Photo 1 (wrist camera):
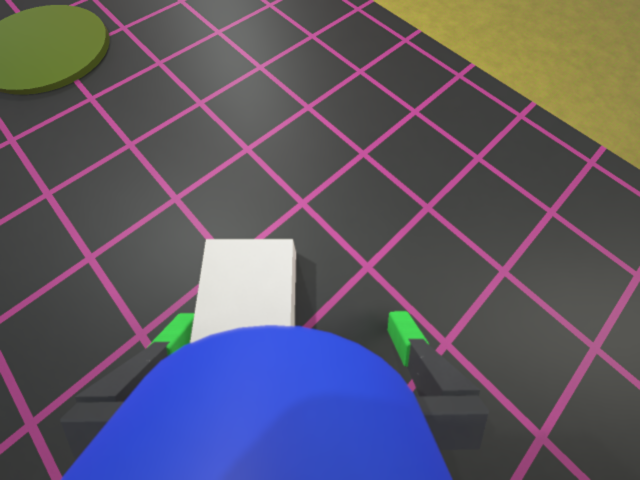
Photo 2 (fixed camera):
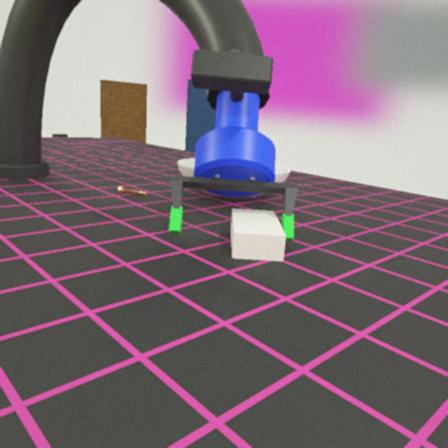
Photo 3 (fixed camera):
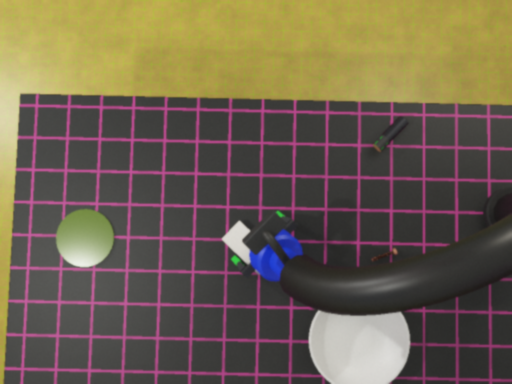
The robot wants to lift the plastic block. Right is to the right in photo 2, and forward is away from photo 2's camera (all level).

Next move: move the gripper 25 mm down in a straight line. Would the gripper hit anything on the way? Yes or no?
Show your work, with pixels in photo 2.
Path of the gripper's tip: (231, 236) to (229, 260)
Height above the table: 7 mm to -17 mm
After 4 mm, a finger hits the table at (282, 245).
Answer: Yes
